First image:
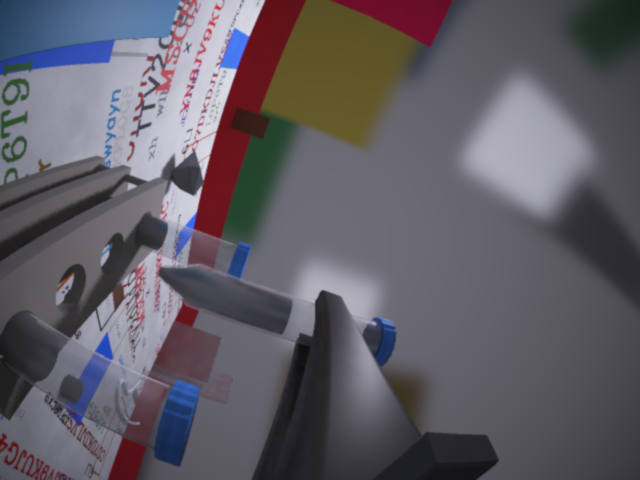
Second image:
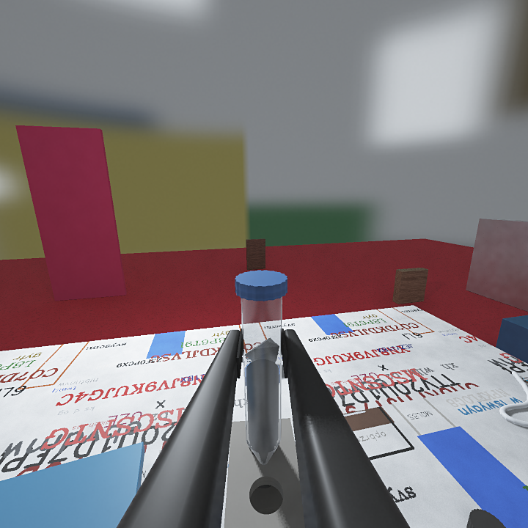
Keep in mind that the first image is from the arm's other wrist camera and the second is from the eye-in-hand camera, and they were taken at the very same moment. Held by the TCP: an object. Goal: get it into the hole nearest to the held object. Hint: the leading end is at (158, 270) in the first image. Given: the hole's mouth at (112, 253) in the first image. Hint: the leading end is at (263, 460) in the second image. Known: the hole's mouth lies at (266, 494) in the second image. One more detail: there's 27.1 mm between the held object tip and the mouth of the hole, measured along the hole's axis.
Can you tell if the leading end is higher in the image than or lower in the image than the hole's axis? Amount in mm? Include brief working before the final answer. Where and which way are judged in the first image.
Leading end at (158, 270), hole at (112, 253)
Gap along the axis ≈ 27.1 mm
Pushed straight in, it lands at (113, 251)
Its miss has a component of 2.4 px up in the image
Scale that way ≈ 2.02 px/mm
Offset = 2.4 / 2.02 = 1.2 mm
=> higher, 1.2 mm

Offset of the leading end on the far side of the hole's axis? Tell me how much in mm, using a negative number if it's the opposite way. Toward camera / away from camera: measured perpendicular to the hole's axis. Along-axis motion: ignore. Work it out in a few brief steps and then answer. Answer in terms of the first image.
The first image: leading end at (158, 270), hole at (112, 253)
The second image: leading end at (263, 460), hole at (266, 494)
Let g be the gap along the axis, d the offset away from the first image's camera, and s the offset downward in the first image
s ≈ -1.2 mm
In the first image it looks 24.0 mm out along the axis: 0.89 g + 0.45 d = 24.0
In the second image it looks -1.3 mm across the axis (right is positive): 0.55 d + 0.84 s = -1.3
Solving: g = 27.2 mm, d = -0.5 mm
=> -0.5

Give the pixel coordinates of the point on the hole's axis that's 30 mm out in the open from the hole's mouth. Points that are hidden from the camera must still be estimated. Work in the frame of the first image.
(163, 275)

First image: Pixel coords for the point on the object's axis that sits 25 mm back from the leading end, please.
(206, 289)

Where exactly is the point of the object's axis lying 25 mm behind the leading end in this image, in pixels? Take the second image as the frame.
(263, 427)

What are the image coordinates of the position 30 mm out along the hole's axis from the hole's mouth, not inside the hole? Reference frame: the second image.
(265, 457)

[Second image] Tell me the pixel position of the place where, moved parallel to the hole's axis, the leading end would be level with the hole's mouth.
(264, 493)
